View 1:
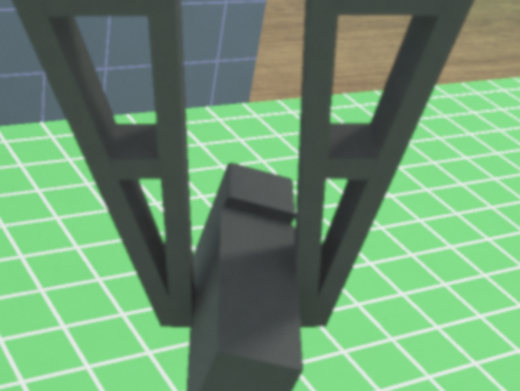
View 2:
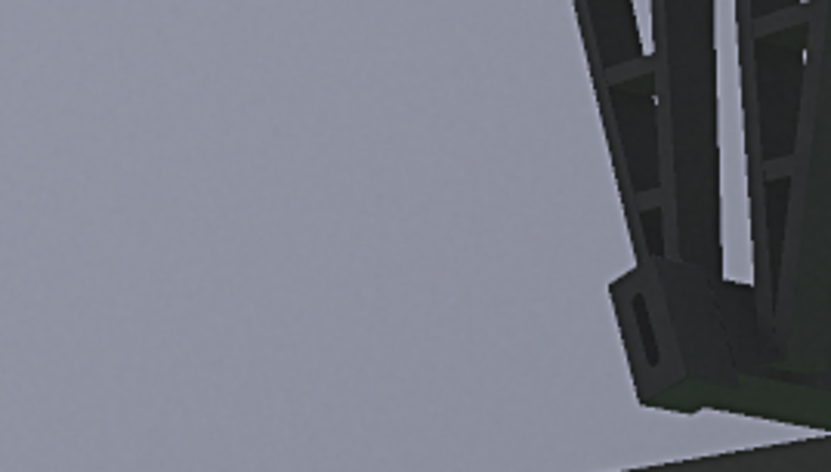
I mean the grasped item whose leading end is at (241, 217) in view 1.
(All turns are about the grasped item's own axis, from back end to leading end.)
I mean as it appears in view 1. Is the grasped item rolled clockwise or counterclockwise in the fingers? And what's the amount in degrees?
18.0° clockwise
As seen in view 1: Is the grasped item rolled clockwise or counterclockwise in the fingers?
Clockwise
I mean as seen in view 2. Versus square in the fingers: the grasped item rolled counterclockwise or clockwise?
Counterclockwise
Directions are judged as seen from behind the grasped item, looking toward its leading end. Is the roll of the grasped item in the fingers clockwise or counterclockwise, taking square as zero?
Clockwise
